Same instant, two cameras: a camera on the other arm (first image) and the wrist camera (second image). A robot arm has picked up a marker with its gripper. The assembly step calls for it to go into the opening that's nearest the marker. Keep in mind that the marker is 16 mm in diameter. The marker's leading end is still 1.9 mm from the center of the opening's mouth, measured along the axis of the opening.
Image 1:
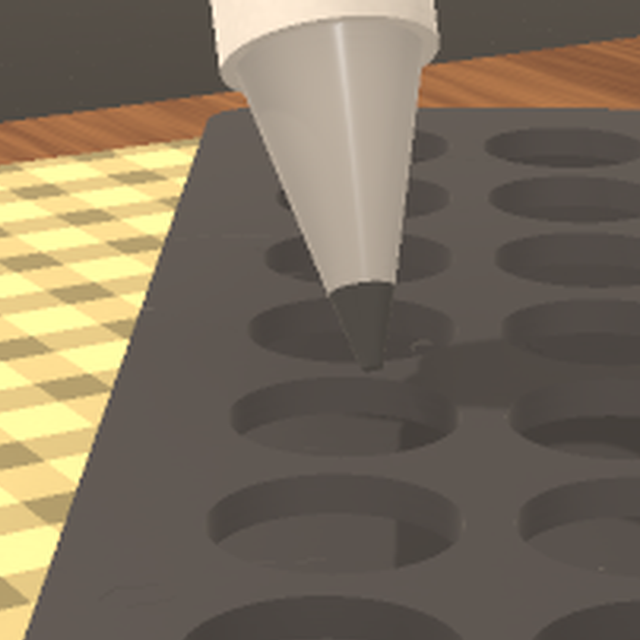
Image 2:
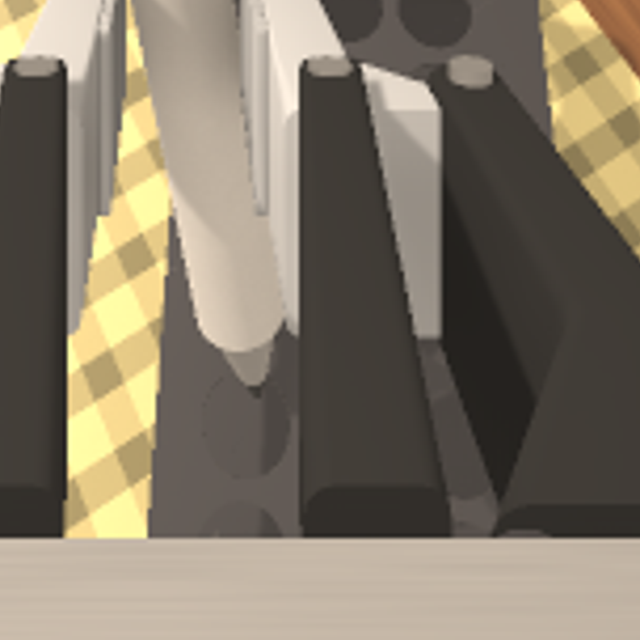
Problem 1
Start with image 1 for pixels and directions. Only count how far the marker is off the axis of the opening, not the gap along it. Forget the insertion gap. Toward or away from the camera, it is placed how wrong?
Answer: Too far away from the camera
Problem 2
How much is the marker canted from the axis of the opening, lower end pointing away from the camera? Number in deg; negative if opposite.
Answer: -32.0
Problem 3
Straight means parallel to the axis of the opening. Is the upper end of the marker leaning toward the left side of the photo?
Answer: Yes
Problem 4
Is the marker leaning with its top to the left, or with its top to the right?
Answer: Top to the left
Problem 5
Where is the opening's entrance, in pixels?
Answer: [344, 415]
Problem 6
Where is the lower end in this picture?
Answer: [372, 368]
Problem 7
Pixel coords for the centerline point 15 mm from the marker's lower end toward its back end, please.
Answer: [344, 166]
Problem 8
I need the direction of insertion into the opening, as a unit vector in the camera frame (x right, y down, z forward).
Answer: [0.00, 0.88, 0.47]
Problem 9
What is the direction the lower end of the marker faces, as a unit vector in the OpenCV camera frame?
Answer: [0.13, 0.99, -0.07]
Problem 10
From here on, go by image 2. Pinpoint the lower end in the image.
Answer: [256, 394]
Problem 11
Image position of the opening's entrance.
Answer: [246, 423]
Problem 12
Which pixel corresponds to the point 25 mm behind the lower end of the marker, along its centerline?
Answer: [239, 299]
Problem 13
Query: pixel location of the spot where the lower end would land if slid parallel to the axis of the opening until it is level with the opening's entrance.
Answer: [256, 395]
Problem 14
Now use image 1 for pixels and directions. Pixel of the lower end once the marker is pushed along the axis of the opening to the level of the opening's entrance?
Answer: [372, 393]
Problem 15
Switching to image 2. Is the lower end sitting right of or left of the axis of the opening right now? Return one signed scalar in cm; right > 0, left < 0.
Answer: 0.22
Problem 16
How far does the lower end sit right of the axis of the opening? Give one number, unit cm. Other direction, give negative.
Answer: 0.22
